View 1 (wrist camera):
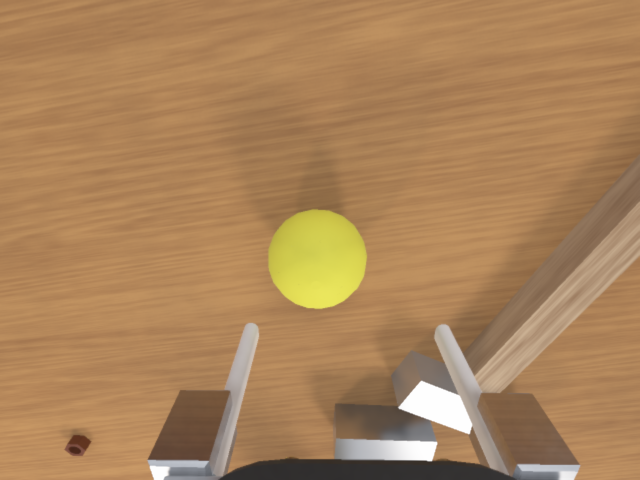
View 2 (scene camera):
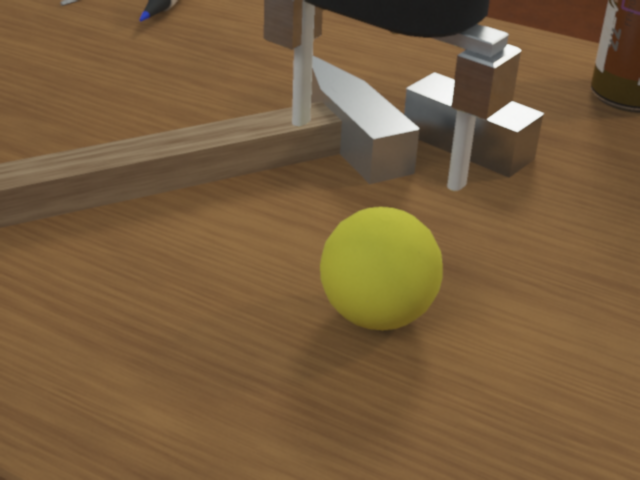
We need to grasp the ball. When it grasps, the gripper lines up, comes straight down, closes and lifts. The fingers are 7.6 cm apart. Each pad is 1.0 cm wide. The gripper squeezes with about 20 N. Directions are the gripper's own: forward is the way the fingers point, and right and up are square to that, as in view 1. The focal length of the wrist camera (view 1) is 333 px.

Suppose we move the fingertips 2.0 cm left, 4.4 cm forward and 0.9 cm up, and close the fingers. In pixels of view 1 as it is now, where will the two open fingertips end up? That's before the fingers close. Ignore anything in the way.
[235, 262] and [375, 262]

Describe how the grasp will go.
It's held firmly, and lifts cleanly.
